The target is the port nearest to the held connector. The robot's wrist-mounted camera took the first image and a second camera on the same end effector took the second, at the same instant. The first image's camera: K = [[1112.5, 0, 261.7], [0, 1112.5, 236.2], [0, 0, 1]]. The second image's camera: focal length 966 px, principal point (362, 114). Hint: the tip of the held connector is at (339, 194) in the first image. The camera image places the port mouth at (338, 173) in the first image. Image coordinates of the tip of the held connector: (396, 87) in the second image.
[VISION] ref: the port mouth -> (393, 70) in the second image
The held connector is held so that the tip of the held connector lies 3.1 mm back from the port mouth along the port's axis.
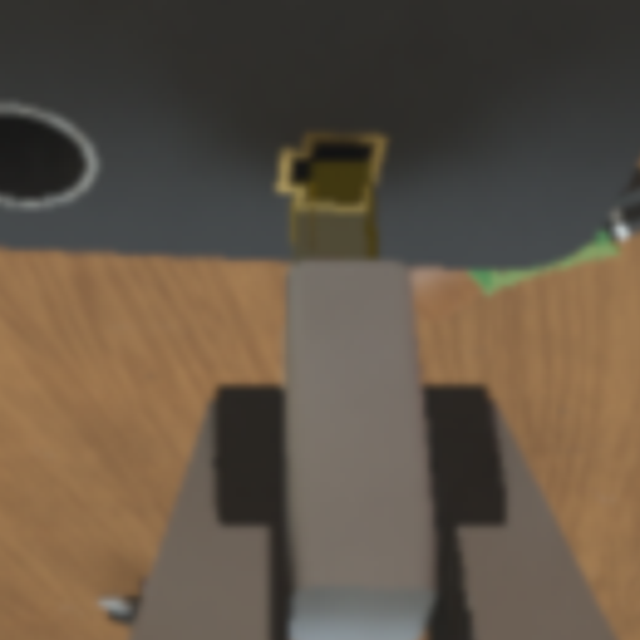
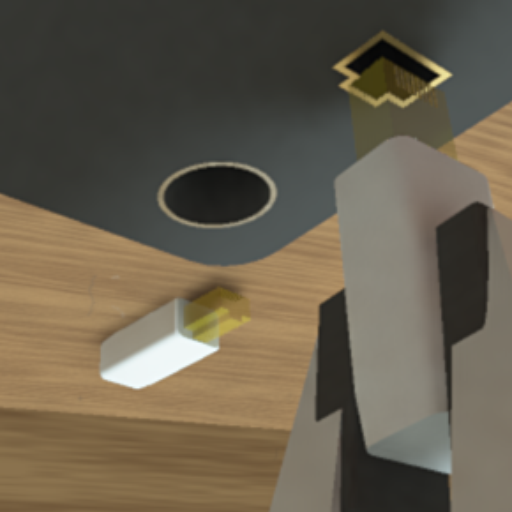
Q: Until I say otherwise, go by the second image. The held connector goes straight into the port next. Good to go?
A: Not yet. Turn the held connector 3.3° clockwise, as seen from its rear end. Then slide it straight in.
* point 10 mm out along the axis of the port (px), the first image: (340, 244)
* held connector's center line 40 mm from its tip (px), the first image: (355, 527)
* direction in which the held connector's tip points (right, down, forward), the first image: [0.01, -0.79, 0.61]
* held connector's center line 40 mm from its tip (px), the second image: (441, 367)
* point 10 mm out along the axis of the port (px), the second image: (404, 129)
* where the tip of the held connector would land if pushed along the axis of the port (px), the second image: (393, 70)
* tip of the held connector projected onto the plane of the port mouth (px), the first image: (339, 173)
